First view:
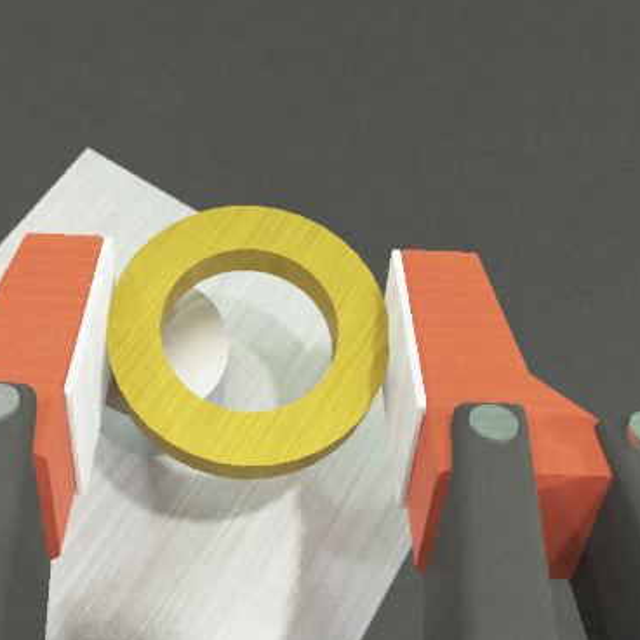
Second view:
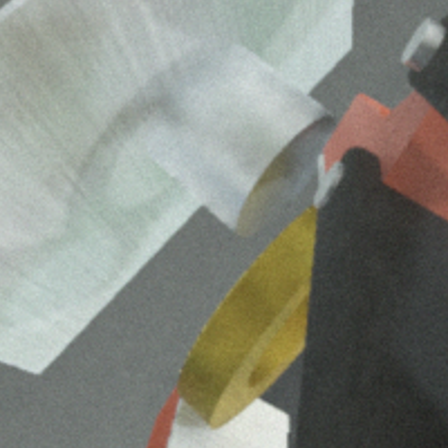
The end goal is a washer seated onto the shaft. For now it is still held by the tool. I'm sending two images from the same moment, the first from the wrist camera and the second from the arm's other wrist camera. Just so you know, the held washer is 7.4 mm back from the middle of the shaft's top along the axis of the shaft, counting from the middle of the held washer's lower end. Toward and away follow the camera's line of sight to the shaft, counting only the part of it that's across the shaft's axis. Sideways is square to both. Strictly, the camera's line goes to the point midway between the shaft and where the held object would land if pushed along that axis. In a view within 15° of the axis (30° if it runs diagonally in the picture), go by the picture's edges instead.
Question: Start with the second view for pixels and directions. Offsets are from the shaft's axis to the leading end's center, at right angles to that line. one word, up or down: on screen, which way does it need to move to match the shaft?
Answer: up

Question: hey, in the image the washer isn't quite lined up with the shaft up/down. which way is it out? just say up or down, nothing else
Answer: down

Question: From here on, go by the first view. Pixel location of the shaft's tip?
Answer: (152, 344)

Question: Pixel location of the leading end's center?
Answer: (247, 346)

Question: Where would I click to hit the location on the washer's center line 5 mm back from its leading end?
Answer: (249, 329)

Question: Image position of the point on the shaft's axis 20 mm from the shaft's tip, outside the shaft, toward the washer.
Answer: (146, 274)

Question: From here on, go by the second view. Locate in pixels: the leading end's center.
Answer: (271, 288)

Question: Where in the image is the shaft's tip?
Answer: (288, 176)

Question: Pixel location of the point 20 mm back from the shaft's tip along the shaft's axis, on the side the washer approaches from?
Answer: (408, 274)

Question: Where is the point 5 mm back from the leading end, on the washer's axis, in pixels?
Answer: (300, 314)

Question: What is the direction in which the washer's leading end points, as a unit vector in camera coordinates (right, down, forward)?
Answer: [-0.75, -0.56, 0.36]

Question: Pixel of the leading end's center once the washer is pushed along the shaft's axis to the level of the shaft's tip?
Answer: (230, 251)

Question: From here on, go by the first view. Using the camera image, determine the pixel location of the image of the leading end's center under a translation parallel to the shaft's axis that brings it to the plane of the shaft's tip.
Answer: (243, 368)

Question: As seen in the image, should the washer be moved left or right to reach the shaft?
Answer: Left

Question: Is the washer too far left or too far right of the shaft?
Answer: right
